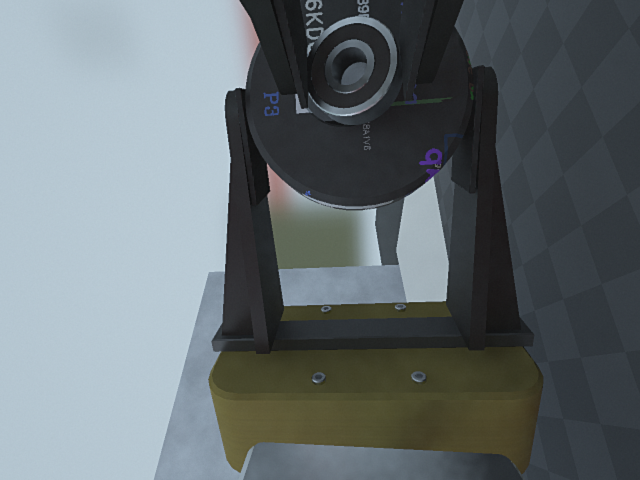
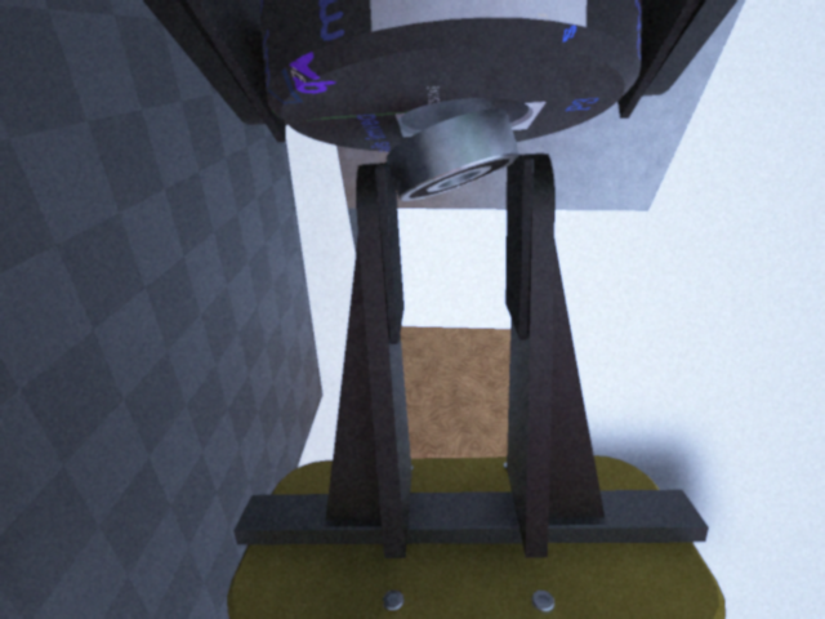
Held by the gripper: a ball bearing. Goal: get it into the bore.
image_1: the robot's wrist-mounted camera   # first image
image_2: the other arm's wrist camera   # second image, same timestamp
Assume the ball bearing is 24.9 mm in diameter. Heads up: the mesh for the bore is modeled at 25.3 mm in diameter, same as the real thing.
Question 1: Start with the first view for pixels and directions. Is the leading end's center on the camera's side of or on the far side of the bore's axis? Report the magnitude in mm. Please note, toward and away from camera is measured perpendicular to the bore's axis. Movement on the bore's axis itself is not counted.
camera's side, 1.6 mm
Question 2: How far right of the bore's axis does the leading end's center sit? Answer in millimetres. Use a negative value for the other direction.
3.9
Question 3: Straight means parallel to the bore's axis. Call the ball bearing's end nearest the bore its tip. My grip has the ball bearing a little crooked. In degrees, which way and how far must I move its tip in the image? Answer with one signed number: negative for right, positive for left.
16°
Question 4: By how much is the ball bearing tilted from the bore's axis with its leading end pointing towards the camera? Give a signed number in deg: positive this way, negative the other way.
-1
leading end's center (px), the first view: (357, 79)
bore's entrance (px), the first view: (343, 80)
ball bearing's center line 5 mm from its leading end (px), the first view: (352, 71)
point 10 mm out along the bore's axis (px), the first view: (342, 63)
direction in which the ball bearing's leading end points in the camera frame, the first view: [0.37, -0.01, 0.93]
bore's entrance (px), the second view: (464, 120)
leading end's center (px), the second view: (445, 138)
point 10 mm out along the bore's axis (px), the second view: (465, 171)
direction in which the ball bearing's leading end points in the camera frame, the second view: [-0.32, -0.94, -0.10]
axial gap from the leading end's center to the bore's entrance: 3.6 mm
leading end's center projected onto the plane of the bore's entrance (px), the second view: (444, 119)
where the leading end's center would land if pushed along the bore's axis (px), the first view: (357, 85)
